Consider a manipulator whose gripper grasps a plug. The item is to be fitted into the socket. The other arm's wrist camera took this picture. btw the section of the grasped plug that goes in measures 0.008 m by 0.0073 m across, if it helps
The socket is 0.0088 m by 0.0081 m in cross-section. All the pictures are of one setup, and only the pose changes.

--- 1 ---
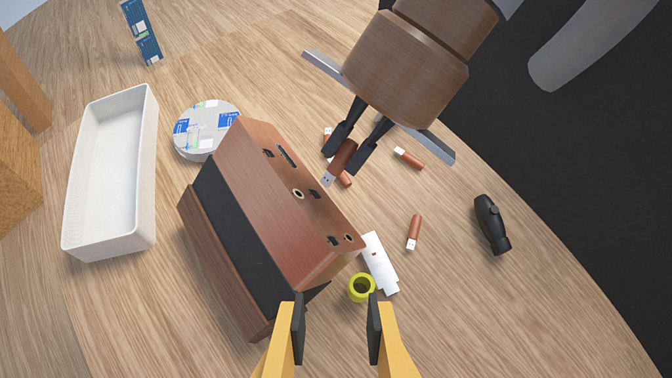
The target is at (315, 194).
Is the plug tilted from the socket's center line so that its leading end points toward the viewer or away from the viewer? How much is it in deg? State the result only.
Toward, 2°
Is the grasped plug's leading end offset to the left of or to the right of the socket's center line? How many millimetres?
Right, 1.0 mm
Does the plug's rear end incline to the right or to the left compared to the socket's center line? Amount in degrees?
Left, 7°

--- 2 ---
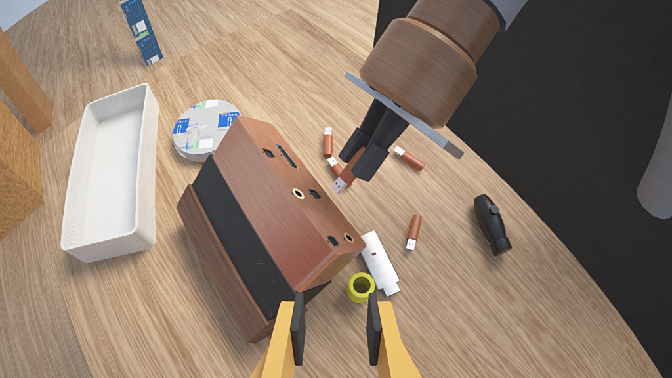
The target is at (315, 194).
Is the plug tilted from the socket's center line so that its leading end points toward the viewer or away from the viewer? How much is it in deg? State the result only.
Toward, 1°
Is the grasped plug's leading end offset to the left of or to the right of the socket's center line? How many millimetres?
Right, 10.7 mm
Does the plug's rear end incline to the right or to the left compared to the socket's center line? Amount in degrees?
Left, 2°

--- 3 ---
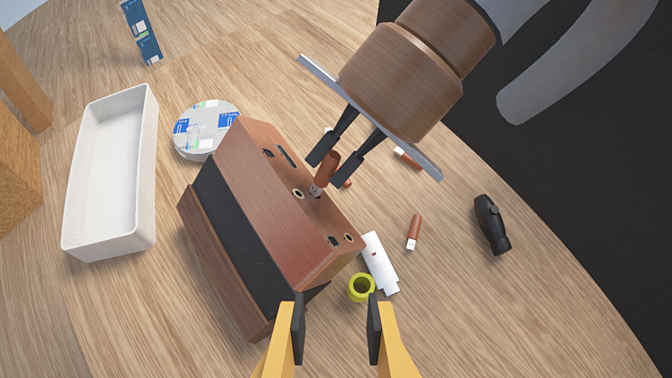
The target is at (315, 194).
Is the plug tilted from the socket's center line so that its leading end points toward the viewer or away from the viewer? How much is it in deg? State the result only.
Away, 19°
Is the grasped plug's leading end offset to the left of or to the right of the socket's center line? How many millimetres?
Left, 0.8 mm
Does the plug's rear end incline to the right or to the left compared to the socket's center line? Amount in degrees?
Left, 10°

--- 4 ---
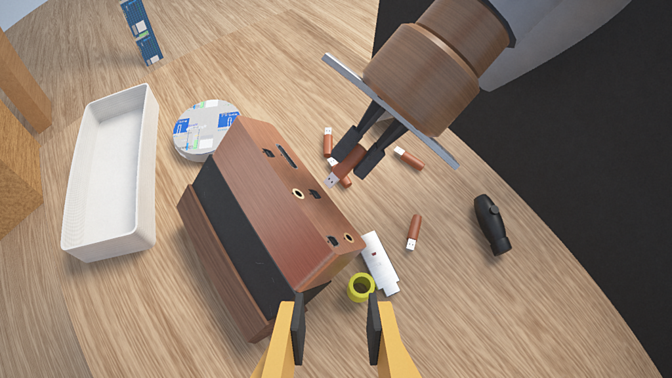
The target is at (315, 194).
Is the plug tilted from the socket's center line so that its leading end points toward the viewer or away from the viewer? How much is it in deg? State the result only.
Toward, 2°
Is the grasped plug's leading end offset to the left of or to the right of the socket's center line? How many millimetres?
Right, 3.0 mm
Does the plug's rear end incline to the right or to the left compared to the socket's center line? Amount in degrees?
Right, 1°

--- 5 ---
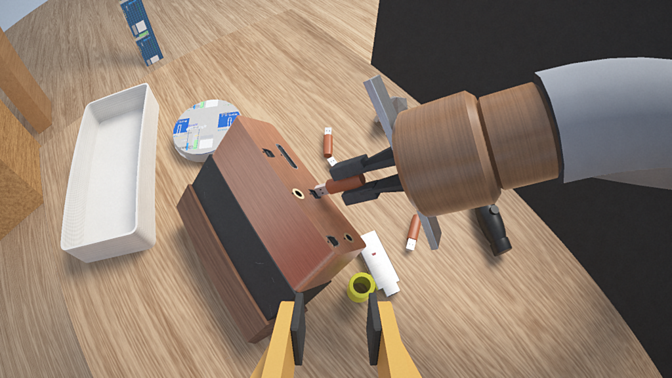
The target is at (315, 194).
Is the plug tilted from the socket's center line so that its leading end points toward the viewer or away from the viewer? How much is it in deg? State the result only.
Away, 17°
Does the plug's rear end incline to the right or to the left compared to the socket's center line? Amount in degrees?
Right, 27°

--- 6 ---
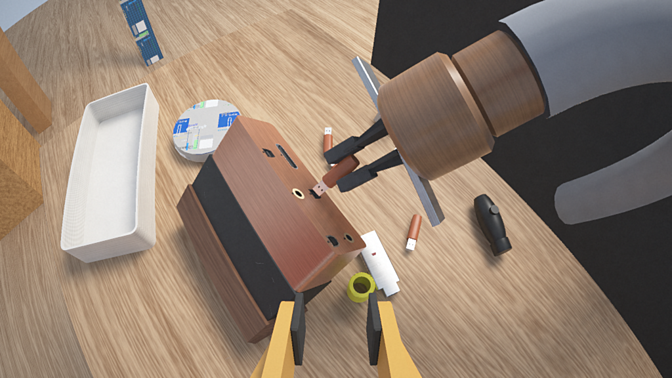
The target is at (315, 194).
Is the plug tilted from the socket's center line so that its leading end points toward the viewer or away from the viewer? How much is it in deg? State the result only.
Away, 4°
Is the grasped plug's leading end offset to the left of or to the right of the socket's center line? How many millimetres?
Left, 0.7 mm
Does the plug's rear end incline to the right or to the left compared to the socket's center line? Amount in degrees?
Right, 9°

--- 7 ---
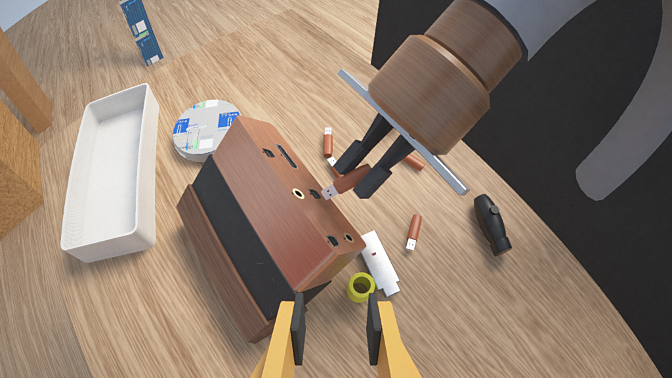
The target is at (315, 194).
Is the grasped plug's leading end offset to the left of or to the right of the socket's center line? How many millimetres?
Right, 5.7 mm
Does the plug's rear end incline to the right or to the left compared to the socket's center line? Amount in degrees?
Right, 19°

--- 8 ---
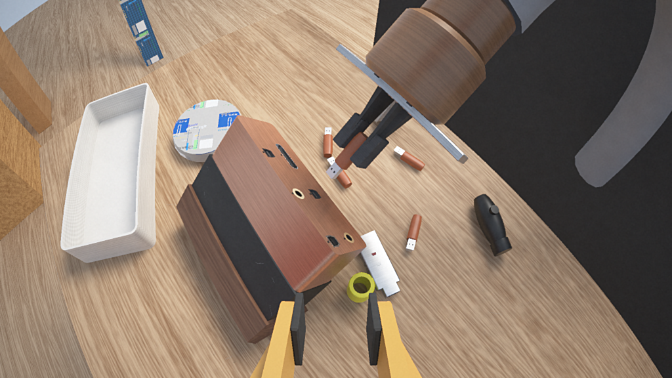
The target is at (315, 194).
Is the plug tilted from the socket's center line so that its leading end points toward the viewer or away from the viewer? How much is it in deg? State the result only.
0°
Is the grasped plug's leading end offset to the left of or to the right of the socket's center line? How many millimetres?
0.0 mm
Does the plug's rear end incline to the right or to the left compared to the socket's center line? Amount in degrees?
0°
